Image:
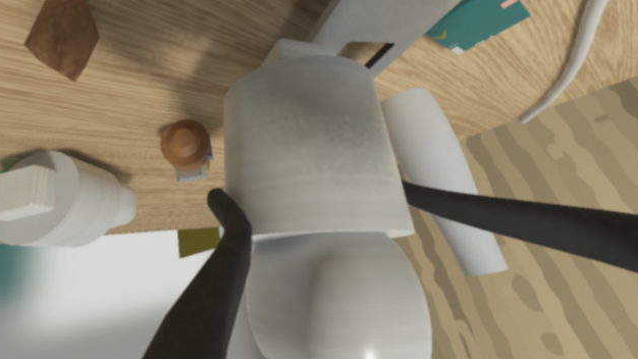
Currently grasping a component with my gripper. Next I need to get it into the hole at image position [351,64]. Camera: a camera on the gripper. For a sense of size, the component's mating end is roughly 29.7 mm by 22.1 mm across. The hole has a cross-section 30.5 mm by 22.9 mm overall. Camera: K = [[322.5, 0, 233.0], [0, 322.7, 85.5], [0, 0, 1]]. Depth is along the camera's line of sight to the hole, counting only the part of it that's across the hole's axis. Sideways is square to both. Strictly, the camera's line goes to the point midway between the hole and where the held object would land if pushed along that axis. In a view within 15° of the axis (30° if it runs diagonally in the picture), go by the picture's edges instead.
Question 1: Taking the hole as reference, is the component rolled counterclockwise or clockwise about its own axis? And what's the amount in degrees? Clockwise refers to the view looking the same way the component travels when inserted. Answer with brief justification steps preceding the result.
Across its tip, its midline runs from [264, 60] to [314, 67]
Matched to the hole, that would run from [263, 60] to [314, 67]
So it's rolled about 2° clockwise
Answer: 2 deg clockwise

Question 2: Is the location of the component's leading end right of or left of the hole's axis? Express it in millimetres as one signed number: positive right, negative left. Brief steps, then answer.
Tip at [289, 64], hole at [351, 64]
Gap along the axis ≈ 2.4 mm
Pushed straight in, it lands at [288, 59]
Its miss has a component of 57.3 px left
Scale that way ≈ 2.56 px/mm
Offset = 57.3 / 2.56 = 22.4 mm
Answer: -22.4

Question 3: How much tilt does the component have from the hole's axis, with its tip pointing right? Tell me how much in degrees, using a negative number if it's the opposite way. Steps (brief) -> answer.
Tip at [289, 64]
50 mm back along its center line: [307, 201]
If it were straight, that would be at [331, 197]
The difference has a component of 23.8 px left
At about 3.27 px/mm, that's 23.8 / 3.27 = 7.3 mm
Its tail end leans asin(7.3 / 50) = 8° that way, so its tip points right
Answer: +8

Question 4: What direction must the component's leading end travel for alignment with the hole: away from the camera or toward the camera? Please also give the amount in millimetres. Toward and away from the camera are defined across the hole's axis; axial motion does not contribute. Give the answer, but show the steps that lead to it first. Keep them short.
Tip at [289, 64], hole at [351, 64]
Gap along the axis ≈ 2.4 mm
Pushed straight in, it lands at [288, 59]
Its miss has a component of 27.4 px toward the camera
Scale that way ≈ 1.22 px/mm
Offset = 27.4 / 1.22 = 22.5 mm
Answer: 22.5 mm away
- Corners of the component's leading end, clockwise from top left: [279, 38], [333, 47], [298, 84], [251, 78]
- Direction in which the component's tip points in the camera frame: [-0.02, -0.87, 0.48]
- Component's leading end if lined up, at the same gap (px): [353, 69]
